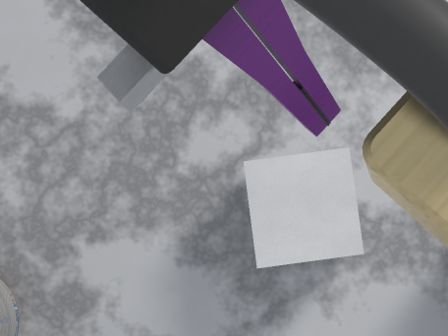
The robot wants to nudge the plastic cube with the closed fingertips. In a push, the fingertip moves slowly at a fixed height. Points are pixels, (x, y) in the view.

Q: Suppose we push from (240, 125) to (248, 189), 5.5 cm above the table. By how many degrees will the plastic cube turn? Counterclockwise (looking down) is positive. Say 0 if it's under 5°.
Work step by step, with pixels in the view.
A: In the view, it goes mostly down.
The center of mass is at (303, 206).
The push's line passes left of the center of mass.
Pushing down, left of the center of mass, turns it counterclockwise.
Answer: 17
